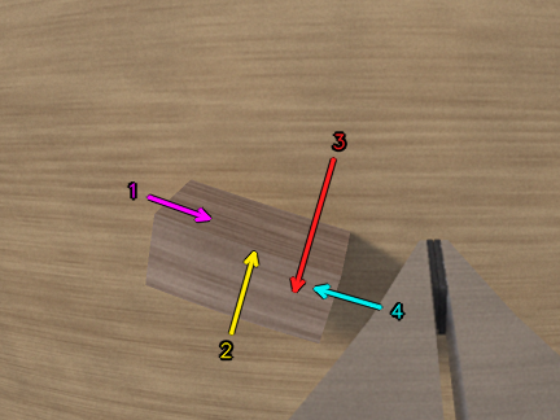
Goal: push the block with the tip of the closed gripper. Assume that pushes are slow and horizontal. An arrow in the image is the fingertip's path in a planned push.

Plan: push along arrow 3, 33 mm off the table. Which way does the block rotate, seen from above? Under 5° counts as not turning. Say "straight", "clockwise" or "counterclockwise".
clockwise
